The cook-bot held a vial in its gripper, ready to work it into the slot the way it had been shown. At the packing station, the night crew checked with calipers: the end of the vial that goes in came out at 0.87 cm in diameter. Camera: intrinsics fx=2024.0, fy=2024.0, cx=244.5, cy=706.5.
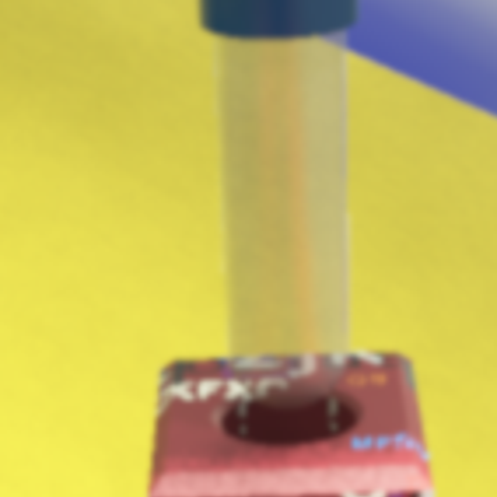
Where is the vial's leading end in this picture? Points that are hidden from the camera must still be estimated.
[289, 402]
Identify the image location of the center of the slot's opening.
[288, 413]
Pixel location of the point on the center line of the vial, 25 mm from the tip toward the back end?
[279, 47]
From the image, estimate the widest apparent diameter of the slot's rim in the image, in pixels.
137 px
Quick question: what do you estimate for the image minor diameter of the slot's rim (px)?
56 px
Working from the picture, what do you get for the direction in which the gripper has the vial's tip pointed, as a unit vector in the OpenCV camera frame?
[0.04, 0.85, 0.53]
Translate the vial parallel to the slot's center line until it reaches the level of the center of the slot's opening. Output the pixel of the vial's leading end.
[289, 417]
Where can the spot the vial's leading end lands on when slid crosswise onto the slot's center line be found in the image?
[287, 399]
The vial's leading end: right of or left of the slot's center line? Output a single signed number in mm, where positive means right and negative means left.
0.1
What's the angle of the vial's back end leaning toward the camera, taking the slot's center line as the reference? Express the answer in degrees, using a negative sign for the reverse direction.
0
